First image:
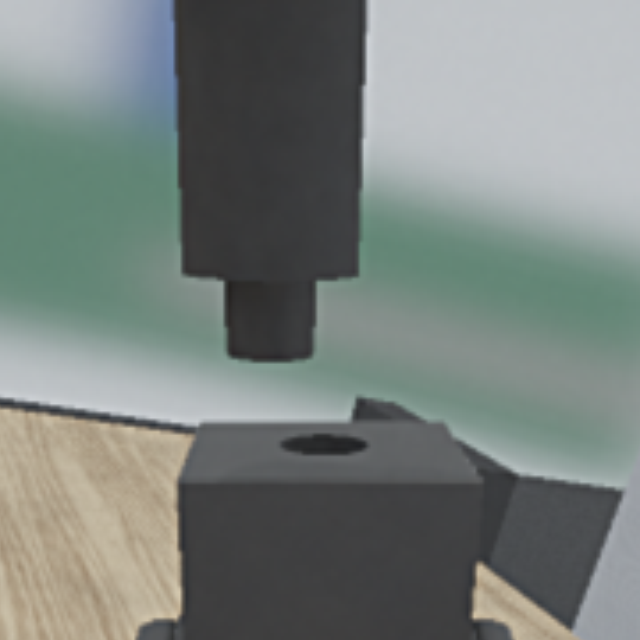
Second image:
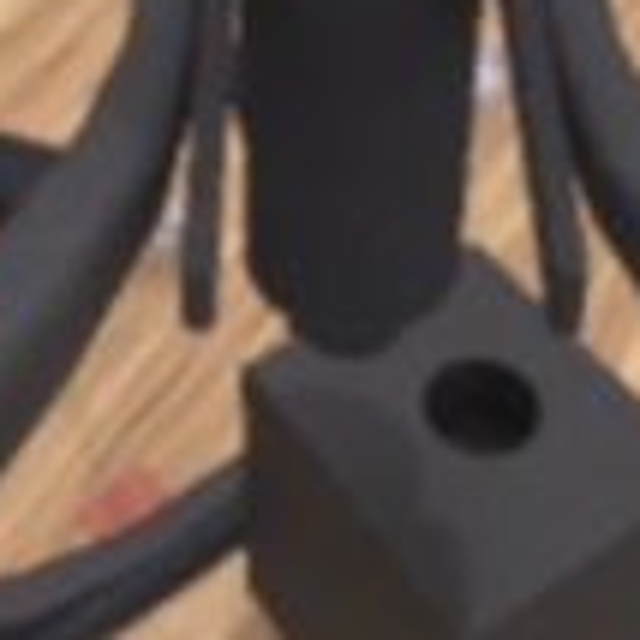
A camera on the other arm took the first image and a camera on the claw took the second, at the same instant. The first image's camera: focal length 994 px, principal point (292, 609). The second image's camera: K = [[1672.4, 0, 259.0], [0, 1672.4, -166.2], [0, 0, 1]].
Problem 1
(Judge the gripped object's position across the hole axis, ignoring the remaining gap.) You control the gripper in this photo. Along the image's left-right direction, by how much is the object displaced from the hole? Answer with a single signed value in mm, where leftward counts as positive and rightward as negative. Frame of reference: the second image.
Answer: +9.8 mm
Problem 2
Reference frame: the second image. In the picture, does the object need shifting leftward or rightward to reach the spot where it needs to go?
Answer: It needs shifting rightward.
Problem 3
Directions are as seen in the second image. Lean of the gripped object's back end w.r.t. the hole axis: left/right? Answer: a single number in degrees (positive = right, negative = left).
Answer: 0
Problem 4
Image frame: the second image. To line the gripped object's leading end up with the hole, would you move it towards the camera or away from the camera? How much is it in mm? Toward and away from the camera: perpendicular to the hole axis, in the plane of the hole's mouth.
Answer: away, 1.8 mm
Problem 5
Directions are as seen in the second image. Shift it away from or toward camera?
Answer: Away
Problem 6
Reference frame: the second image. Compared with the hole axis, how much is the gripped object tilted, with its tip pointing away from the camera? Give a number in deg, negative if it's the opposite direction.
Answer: 0
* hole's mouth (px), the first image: (324, 444)
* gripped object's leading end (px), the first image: (270, 355)
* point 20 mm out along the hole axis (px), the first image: (327, 224)
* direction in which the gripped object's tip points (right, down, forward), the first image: [-0.01, 0.92, 0.39]
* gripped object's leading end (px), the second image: (348, 318)
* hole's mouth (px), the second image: (482, 405)
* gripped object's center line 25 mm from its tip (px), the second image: (359, 38)
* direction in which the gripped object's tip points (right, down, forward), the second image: [0.00, 0.84, 0.54]
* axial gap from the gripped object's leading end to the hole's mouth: 9.8 mm
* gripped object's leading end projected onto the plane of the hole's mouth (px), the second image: (345, 412)
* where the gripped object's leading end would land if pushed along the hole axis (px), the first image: (271, 467)
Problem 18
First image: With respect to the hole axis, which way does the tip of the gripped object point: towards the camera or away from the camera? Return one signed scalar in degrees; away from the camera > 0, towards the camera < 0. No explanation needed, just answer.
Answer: 0
